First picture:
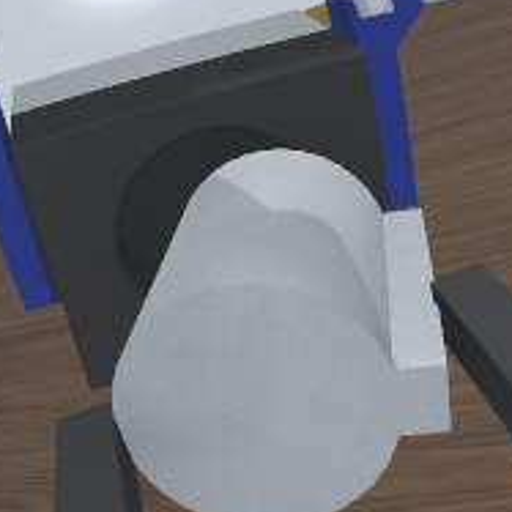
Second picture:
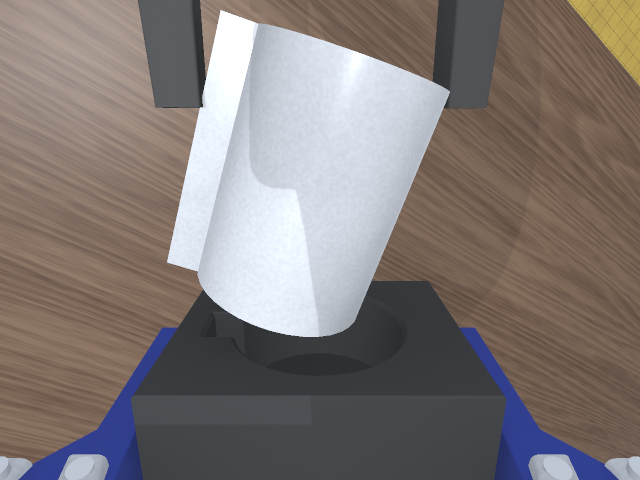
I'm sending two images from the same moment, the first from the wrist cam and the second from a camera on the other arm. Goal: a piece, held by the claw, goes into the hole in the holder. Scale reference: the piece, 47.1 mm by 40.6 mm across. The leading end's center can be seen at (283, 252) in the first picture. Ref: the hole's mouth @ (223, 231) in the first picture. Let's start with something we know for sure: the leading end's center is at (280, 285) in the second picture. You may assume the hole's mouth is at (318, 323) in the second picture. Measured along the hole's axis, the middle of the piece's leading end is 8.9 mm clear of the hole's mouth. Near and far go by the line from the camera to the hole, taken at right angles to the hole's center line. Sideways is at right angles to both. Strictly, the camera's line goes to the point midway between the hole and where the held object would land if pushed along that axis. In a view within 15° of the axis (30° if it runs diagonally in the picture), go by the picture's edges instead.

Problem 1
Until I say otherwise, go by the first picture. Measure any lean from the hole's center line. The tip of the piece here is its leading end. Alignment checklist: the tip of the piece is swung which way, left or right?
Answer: right
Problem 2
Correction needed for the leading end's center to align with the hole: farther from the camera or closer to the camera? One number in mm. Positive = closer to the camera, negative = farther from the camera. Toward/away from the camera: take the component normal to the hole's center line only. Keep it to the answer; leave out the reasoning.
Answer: +5.6
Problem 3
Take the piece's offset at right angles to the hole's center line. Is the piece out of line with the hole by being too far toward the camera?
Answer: No
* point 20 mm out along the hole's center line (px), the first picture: (245, 276)
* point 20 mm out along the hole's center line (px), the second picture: (318, 246)
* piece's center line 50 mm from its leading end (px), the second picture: (347, 80)
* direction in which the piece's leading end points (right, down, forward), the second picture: [-0.31, 0.89, 0.34]
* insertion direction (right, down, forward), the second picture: [0.00, 0.96, 0.29]
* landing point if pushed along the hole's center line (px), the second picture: (281, 317)
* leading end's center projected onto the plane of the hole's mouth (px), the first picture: (272, 233)
